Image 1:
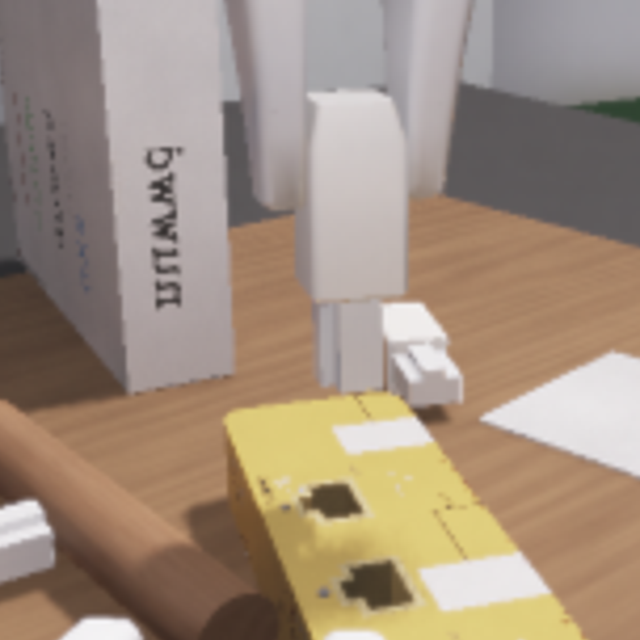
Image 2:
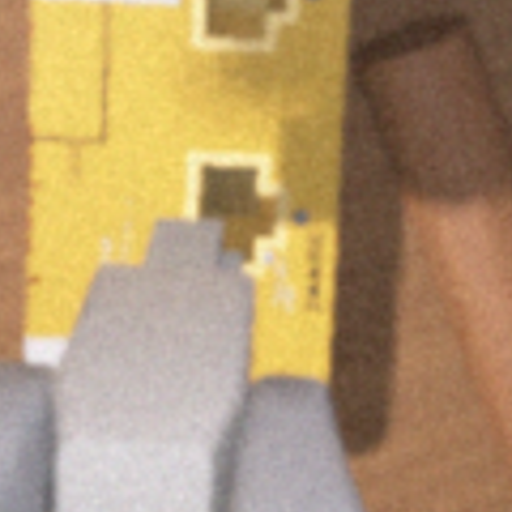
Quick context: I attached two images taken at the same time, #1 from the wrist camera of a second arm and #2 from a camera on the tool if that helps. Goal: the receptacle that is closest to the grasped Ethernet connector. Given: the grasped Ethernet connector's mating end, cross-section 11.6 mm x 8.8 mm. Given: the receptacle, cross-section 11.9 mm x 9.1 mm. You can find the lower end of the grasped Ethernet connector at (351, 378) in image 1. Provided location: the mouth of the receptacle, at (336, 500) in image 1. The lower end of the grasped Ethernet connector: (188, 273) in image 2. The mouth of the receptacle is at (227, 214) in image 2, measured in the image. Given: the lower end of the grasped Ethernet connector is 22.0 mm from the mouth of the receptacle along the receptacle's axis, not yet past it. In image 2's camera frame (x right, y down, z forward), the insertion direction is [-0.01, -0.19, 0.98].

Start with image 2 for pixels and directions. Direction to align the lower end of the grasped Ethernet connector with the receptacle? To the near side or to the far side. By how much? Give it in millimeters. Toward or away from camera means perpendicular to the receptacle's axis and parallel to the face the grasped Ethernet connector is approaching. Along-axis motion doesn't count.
Far side, 1 mm

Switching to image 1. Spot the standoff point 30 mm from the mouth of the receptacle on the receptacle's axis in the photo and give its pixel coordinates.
(332, 328)

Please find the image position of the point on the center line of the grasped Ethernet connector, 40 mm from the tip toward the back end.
(348, 124)

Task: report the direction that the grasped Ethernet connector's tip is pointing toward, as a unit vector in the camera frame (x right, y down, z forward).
[0.01, 0.94, 0.33]

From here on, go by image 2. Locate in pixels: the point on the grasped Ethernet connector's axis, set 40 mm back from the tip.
(140, 481)

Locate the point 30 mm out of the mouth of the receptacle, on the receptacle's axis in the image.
(206, 324)

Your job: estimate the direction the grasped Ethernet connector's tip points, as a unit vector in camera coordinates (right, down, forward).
[-0.01, -0.19, 0.98]

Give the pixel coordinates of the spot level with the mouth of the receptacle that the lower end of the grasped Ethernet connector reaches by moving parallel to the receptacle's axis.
(205, 198)

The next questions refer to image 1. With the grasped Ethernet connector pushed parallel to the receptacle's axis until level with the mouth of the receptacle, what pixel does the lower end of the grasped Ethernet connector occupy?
(353, 503)
